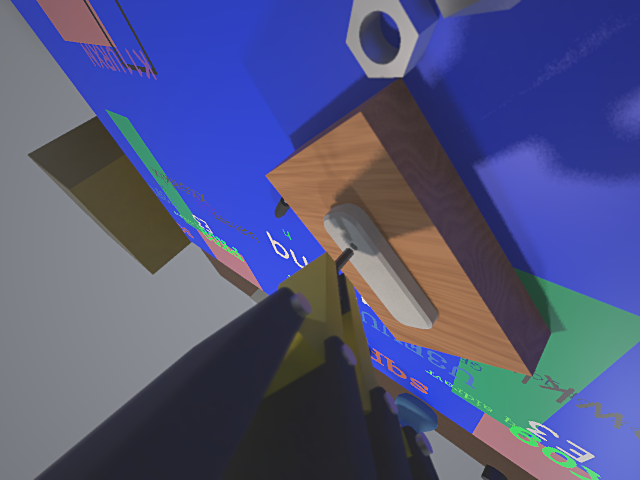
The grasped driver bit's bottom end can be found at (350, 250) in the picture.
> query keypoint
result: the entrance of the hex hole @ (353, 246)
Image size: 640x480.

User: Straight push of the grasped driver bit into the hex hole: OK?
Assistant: Yes. It's lined up and straight, so slide it straight in.
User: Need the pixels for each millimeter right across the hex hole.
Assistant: 2.5
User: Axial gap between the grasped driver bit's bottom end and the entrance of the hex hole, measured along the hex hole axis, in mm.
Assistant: 2 mm
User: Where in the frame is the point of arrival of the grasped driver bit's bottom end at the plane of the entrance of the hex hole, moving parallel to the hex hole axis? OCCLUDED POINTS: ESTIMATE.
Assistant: (353, 246)
